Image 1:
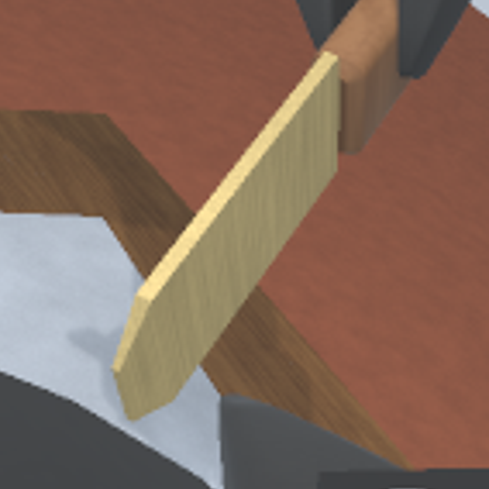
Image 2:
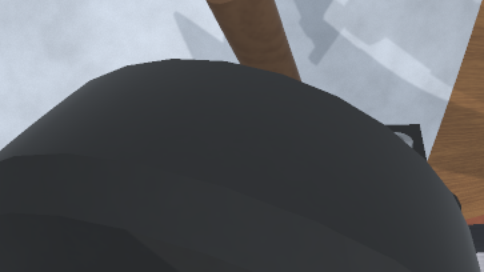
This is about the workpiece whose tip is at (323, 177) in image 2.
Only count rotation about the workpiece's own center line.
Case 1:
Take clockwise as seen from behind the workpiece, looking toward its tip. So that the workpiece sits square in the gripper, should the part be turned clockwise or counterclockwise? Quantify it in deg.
20 degrees clockwise

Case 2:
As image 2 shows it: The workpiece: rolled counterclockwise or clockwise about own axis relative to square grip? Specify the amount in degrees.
20 degrees counterclockwise

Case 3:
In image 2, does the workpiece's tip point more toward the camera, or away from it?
Away
